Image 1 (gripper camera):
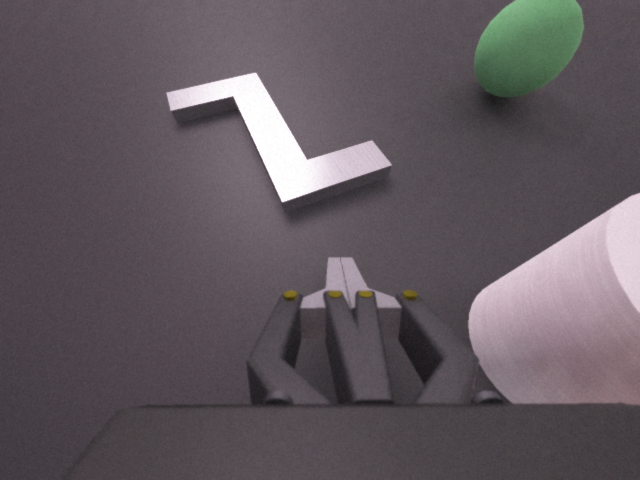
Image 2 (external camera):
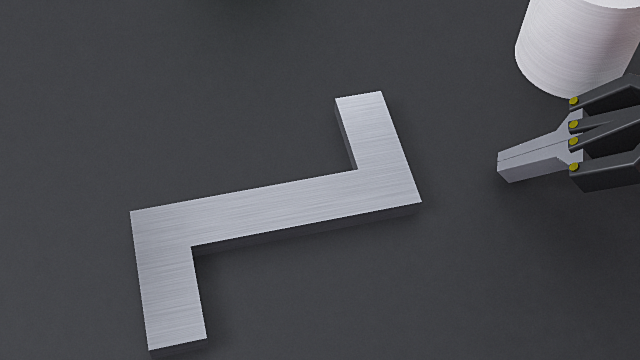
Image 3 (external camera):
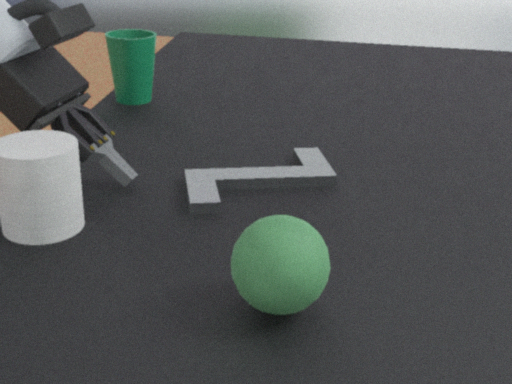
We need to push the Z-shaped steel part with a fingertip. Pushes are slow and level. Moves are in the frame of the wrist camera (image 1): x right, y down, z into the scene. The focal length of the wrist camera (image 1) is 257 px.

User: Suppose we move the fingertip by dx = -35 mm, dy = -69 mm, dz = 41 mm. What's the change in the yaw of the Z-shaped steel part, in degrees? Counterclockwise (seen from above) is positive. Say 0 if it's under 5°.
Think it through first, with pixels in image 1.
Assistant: The push goes from (340, 268) to (282, 158).
In image 1, it goes mostly up.
The center of mass is at (267, 131).
The push's line passes through the center of mass.
Pushing up, through the center of mass, slides it with almost no turn.
Answer: 0
